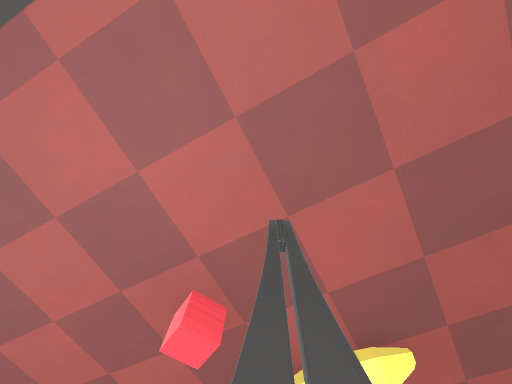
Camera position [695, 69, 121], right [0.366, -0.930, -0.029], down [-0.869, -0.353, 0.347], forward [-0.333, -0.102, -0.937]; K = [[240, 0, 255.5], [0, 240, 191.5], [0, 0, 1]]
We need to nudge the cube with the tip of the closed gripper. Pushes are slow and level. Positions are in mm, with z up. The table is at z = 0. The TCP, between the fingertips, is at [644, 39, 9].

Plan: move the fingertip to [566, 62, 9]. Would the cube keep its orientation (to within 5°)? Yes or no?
No

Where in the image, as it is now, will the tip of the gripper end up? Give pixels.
[194, 314]

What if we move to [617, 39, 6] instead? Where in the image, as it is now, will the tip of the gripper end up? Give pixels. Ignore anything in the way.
[260, 260]

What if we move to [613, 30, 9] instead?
[272, 273]
